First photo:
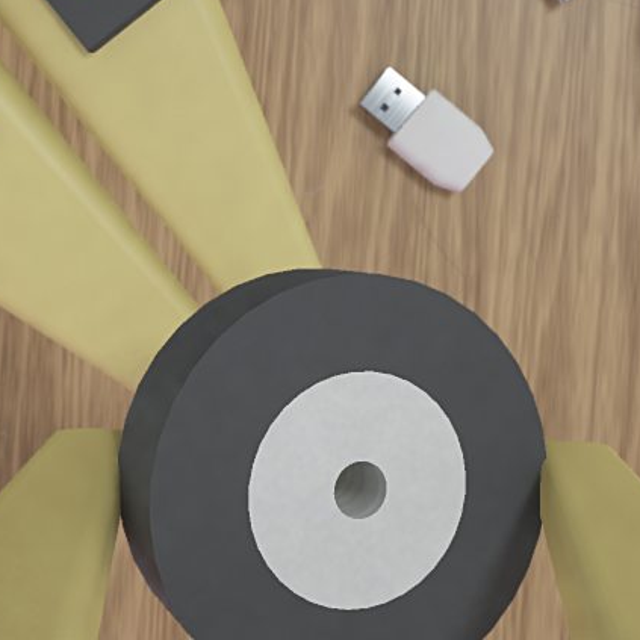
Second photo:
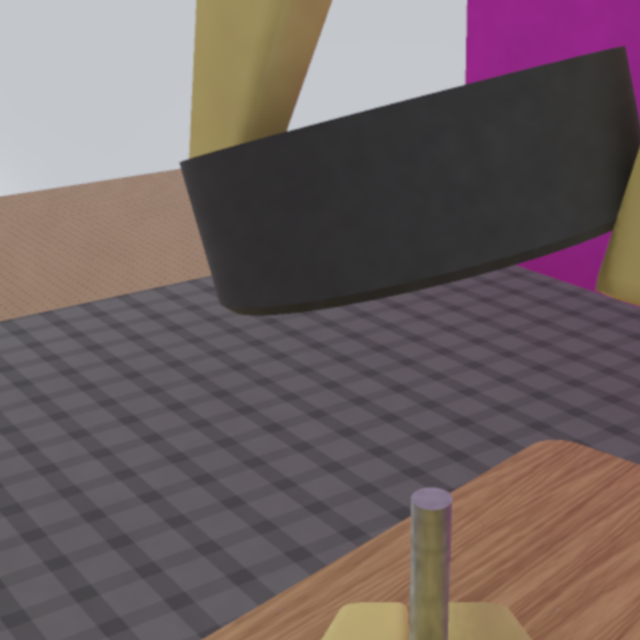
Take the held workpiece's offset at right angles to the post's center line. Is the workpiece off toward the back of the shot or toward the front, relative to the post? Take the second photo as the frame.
Toward the back

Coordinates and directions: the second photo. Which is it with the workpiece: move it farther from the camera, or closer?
Move it closer to the camera, 5.4 mm.

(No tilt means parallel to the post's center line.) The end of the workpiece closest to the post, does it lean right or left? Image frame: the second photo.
It leans right.

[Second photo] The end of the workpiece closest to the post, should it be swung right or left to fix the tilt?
It should be swung left.

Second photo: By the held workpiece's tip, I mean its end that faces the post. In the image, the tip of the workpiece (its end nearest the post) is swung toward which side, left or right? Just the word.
right

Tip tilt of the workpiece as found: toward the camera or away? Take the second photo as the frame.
As found, the tip is tilted 13° toward the camera.

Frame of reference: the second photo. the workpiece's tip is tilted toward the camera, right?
yes
